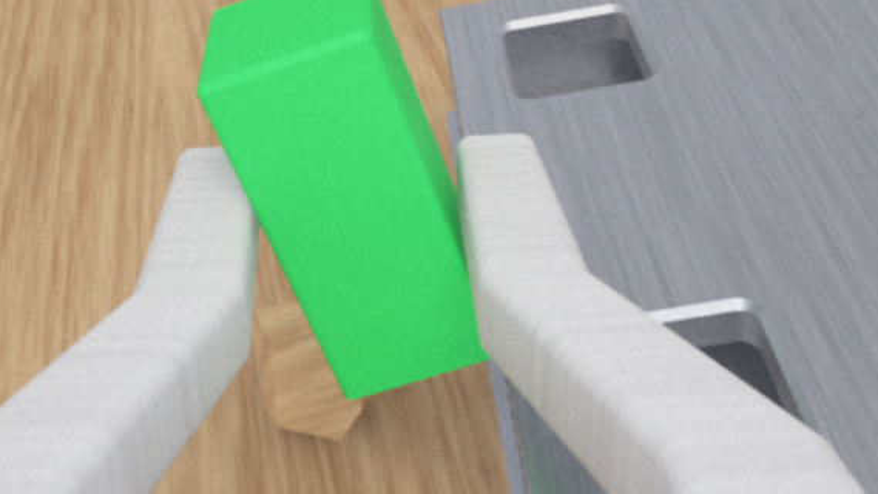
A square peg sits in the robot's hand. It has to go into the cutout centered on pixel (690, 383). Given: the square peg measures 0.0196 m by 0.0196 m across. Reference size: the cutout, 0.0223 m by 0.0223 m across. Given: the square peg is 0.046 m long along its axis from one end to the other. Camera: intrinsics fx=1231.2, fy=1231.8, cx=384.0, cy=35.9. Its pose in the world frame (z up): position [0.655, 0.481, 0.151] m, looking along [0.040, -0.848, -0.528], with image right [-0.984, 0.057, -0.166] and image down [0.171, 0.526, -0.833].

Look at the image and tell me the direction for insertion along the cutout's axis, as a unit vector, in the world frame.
[0.00, 0.00, -1.00]
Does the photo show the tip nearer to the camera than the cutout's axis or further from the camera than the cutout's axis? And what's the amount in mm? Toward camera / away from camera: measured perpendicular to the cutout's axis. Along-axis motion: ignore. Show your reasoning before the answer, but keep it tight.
Tip at (418,330), cutout at (690,383)
Gap along the axis ≈ 4.4 mm
Pushed straight in, it lands at (424,354)
Its miss has a component of 57.3 px further from the camera
Scale that way ≈ 6.25 px/mm
Offset = 57.3 / 6.25 = 9.2 mm
Answer: further, 9.2 mm
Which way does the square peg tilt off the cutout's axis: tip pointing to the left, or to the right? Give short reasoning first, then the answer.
Tip at (418,330)
30 mm back along its center line: (335,139)
If it were straight, that would be at (378,142)
The difference has a component of 45.1 px to the left
At about 8.69 px/mm, that's 45.1 / 8.69 = 5.2 mm
Its tail end leans asin(5.2 / 30) = 10° that way, so its tip points to the right
Answer: right
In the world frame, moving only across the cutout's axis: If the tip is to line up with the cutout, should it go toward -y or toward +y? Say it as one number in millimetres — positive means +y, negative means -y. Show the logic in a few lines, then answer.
Move to the right ≈ 31.8 mm, along [-1.00, 0.07, 0.00]
Move further from the camera ≈ -9.2 mm, along [-0.07, -1.00, 0.00]
y: 31.8 × 0.07 + -9.2 × -1.0 = 11.4 mm
Answer: 11.4
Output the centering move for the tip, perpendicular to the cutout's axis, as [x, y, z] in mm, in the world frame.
[-31.1, 11.3, 0.0]
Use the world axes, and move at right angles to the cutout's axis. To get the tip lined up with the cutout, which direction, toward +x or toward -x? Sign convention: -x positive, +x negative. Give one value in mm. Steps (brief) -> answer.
Move to the right ≈ 31.8 mm, along [-1.00, 0.07, 0.00]
Move further from the camera ≈ -9.2 mm, along [-0.07, -1.00, 0.00]
x: 31.8 × -1.0 + -9.2 × -0.07 = -31.2 mm
Answer: 31.2
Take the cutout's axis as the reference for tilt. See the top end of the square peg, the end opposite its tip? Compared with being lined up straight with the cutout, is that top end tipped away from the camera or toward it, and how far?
Away from the camera, 5 degrees.
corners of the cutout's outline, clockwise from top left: (579,329), (754,301), (817,444), (617,475)
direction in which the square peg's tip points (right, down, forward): [0.33, 0.84, 0.43]
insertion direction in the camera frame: [0.17, 0.83, 0.53]
